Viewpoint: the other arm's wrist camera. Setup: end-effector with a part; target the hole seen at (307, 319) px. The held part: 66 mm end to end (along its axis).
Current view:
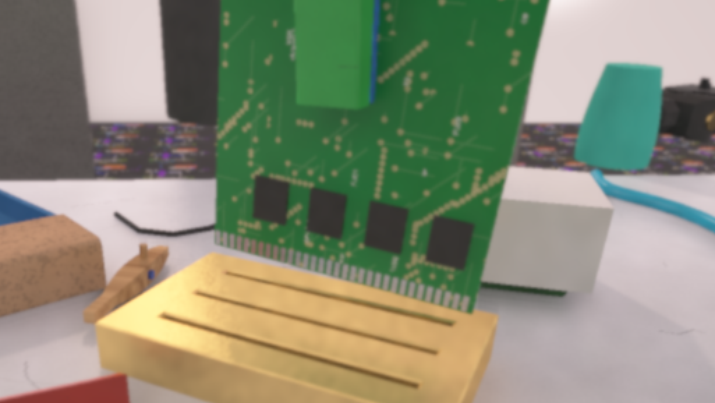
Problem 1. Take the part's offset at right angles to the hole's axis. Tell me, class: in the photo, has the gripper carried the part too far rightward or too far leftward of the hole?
It has carried it too far rightward.
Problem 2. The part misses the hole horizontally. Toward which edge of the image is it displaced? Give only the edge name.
right
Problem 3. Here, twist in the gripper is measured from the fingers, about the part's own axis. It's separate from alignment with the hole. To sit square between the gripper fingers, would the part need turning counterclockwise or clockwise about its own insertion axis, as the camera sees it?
Clockwise
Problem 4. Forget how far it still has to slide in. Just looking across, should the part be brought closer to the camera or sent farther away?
farther away
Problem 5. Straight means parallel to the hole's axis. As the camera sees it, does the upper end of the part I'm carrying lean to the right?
Yes
